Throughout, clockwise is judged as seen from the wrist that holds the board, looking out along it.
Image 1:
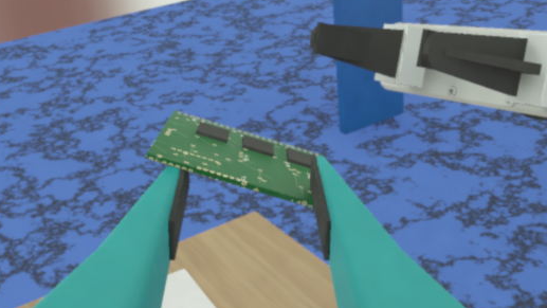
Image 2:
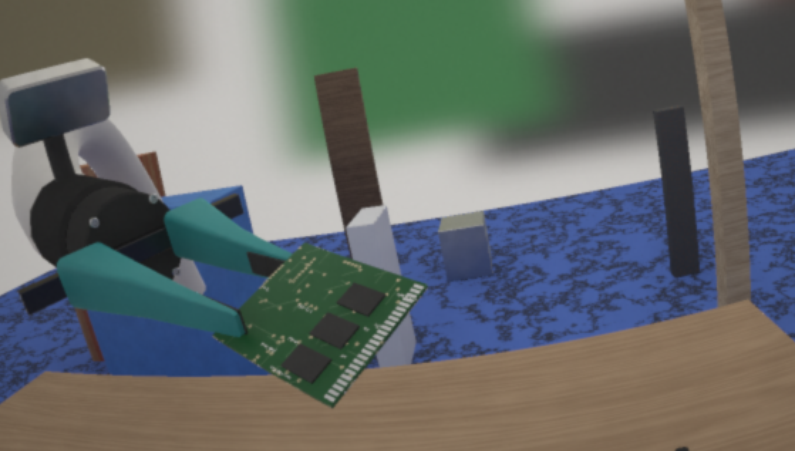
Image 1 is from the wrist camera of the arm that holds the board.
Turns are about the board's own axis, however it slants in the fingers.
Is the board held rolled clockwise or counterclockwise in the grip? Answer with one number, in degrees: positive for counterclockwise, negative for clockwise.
-17

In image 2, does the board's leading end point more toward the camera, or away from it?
toward
